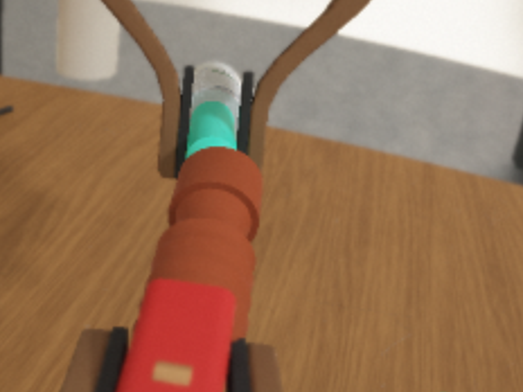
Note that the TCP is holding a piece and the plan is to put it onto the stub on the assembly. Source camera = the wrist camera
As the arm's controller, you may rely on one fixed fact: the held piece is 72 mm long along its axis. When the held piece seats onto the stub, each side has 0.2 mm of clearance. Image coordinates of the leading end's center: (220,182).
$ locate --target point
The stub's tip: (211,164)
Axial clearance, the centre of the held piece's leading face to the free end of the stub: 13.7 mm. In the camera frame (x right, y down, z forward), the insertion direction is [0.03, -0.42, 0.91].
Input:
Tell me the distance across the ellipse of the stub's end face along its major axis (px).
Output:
35 px
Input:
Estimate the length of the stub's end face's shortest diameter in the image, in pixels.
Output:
32 px
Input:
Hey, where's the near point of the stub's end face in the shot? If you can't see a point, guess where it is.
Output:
(211,148)
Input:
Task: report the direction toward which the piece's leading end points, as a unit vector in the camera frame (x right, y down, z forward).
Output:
[0.14, -0.59, 0.79]
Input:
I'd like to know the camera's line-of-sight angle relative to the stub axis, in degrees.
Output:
20 deg
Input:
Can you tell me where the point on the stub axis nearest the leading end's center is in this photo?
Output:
(211,188)
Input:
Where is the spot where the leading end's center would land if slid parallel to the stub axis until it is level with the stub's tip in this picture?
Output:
(220,159)
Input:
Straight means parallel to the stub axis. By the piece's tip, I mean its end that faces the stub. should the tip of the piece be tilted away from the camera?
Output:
yes
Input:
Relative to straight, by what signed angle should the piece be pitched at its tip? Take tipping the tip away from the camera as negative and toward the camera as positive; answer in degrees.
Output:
-12°
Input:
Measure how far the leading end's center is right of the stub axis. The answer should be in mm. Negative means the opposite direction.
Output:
+2
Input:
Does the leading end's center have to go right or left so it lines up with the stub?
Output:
Left
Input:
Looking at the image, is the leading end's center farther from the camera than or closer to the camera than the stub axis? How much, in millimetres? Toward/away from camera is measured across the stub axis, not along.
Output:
Closer, 1 mm
